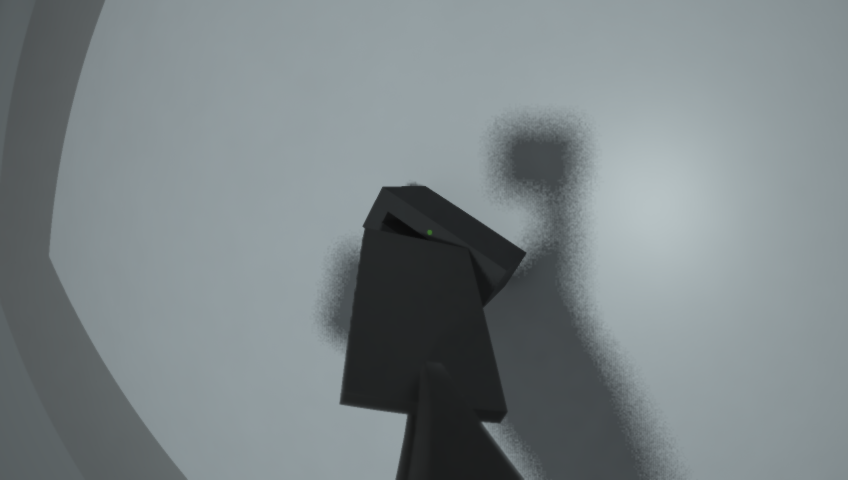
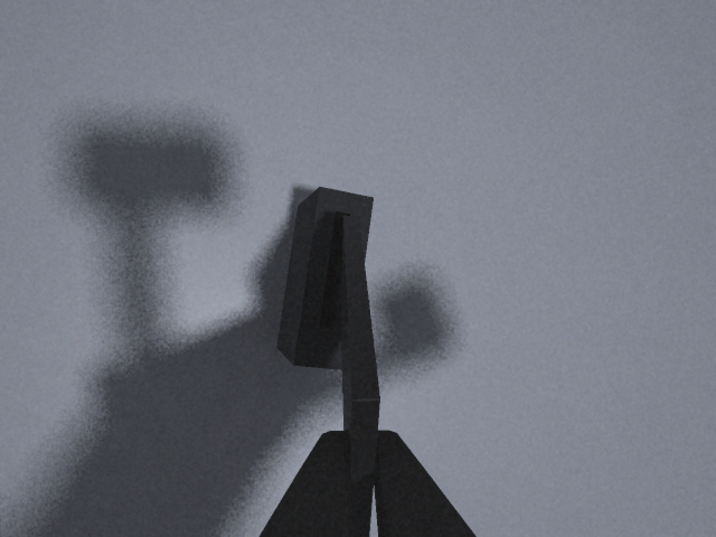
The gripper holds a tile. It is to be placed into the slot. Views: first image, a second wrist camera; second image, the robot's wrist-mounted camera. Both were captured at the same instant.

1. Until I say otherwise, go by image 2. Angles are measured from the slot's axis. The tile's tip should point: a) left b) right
a

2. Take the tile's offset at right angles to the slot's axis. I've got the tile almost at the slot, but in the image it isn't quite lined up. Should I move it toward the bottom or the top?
top

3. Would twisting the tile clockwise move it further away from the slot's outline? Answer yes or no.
No

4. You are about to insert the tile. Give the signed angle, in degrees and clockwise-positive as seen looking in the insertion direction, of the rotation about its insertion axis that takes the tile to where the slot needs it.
+11.6°

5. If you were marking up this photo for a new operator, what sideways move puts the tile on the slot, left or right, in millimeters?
Left, 2 mm

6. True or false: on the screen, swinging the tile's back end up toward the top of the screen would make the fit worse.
False

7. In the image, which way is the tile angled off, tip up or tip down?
Tip up

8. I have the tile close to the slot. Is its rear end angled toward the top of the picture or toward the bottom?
Bottom
